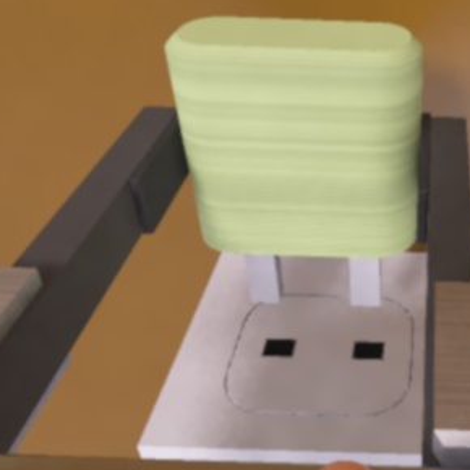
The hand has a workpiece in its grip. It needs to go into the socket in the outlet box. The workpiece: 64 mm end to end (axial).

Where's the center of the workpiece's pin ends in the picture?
(317, 299)
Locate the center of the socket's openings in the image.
(323, 349)
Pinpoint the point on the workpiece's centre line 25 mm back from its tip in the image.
(310, 211)
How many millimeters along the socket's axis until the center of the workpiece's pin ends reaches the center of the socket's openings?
21.8 mm
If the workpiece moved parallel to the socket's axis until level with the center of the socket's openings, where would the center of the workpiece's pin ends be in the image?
(322, 363)
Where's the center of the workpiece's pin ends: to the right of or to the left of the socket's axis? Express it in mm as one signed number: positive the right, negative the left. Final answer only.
-0.6
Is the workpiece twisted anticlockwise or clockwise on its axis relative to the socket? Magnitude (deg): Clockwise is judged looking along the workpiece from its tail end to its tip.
0°
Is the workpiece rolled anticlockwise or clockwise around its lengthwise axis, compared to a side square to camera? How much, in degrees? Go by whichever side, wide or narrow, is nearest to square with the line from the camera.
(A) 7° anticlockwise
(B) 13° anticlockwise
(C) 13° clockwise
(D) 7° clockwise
C
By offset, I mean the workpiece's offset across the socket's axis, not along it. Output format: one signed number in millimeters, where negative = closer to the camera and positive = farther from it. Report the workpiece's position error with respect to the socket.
-4.0
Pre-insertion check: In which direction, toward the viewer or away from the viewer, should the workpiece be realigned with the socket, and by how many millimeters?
Away from the viewer, 4.0 mm
